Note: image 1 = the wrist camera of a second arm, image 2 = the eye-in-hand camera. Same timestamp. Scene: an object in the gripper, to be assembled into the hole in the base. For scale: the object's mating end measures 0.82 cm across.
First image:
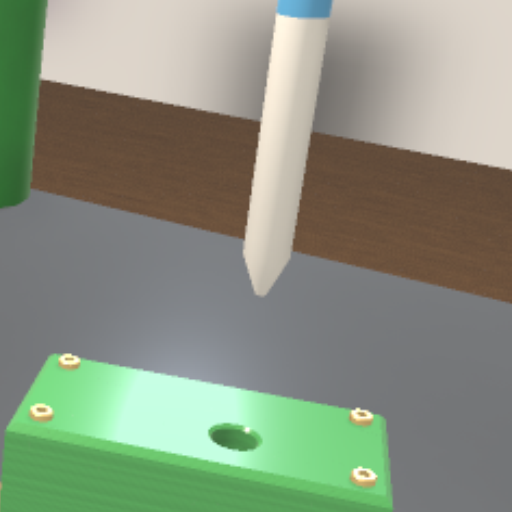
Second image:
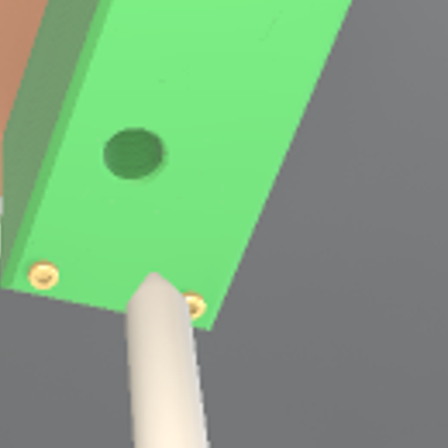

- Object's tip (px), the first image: x=260, y=293
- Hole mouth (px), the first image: x=234, y=436
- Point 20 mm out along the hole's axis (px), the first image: x=254, y=342
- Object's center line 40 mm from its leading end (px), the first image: x=295, y=62
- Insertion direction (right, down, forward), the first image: [-0.08, 0.88, 0.48]
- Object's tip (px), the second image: x=153, y=278
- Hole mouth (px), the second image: x=133, y=156
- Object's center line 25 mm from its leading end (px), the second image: x=167, y=406
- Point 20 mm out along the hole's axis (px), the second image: x=143, y=238
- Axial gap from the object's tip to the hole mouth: 0.029 m
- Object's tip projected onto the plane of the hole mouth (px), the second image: x=137, y=154
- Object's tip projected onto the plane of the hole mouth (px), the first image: x=232, y=434
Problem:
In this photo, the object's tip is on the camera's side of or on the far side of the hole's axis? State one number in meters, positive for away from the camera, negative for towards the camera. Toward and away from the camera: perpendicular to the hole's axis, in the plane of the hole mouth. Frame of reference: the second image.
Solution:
0.000
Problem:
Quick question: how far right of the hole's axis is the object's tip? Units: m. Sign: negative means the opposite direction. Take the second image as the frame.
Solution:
0.001
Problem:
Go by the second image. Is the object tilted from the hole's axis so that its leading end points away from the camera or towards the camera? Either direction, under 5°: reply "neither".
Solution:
neither
